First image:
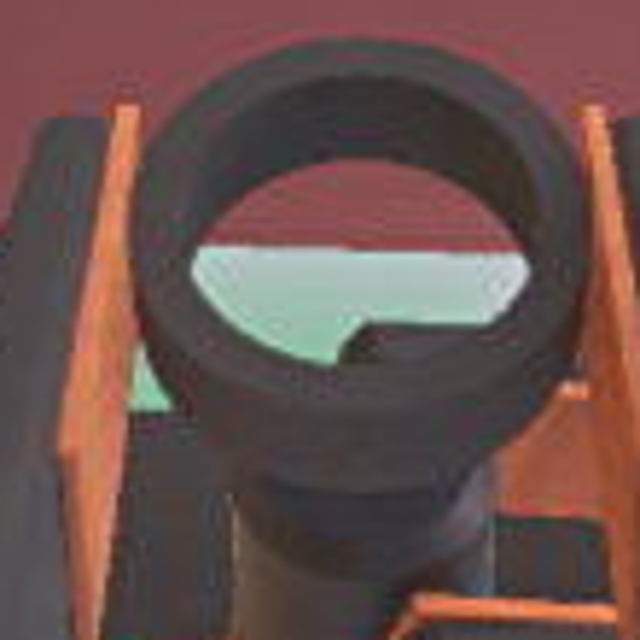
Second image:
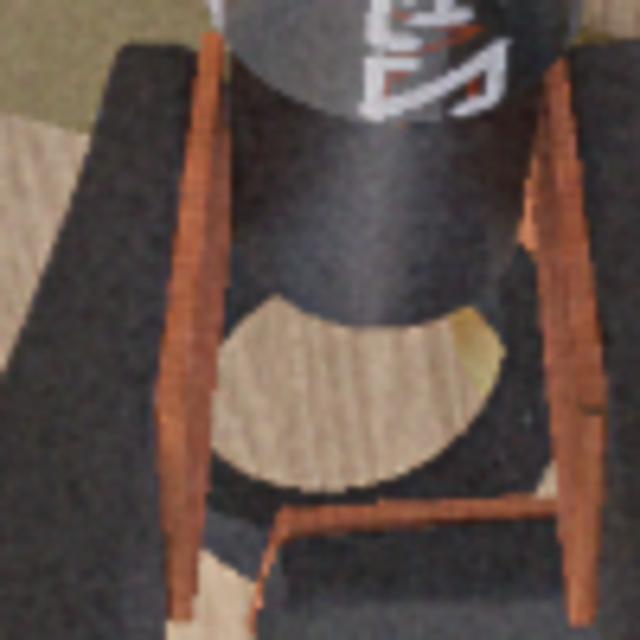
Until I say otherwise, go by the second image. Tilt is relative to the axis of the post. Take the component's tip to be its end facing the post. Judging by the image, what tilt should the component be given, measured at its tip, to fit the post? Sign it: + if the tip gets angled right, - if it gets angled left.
10°
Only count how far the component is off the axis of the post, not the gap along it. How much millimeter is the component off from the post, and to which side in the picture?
2.2 mm to the left
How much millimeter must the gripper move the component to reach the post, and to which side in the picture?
2.2 mm to the right
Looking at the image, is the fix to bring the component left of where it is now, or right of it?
The fix is to bring it right.
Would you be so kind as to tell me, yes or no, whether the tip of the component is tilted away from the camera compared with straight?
No
